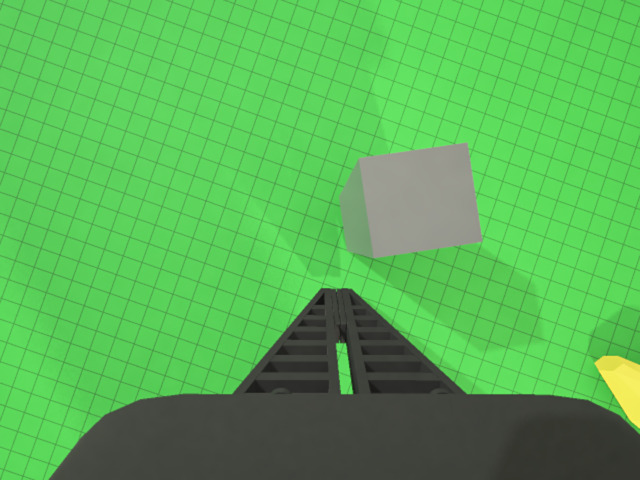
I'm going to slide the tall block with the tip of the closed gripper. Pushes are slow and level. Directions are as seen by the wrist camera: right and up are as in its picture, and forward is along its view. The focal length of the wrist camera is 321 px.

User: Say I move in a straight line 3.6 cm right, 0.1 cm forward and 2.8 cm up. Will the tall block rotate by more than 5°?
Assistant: Yes
